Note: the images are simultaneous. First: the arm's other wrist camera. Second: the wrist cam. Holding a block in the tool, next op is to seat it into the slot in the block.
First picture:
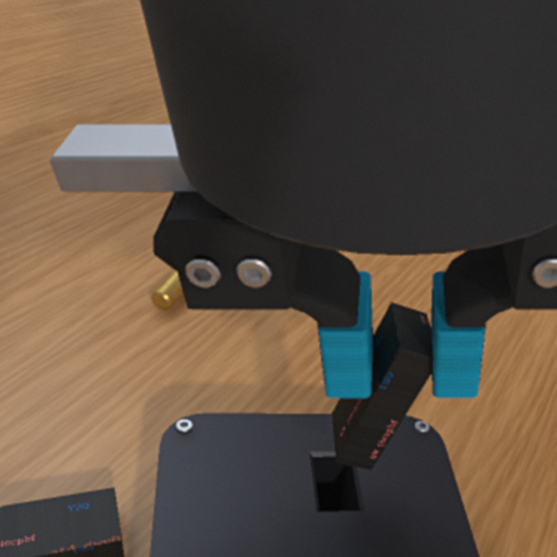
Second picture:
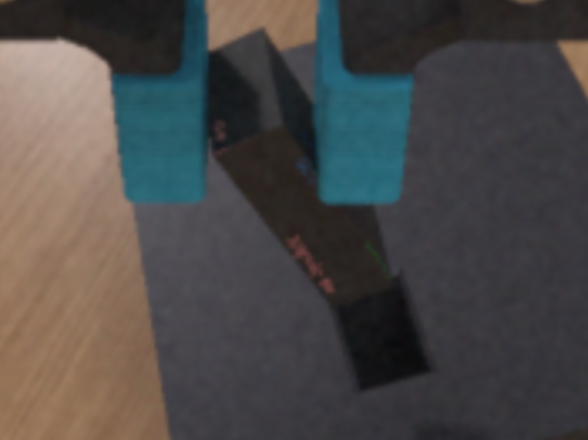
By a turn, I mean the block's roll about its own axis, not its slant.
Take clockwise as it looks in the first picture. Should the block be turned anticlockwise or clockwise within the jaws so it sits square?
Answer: clockwise
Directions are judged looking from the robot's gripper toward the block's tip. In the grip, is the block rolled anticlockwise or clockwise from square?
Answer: anticlockwise
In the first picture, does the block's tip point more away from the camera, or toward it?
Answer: away
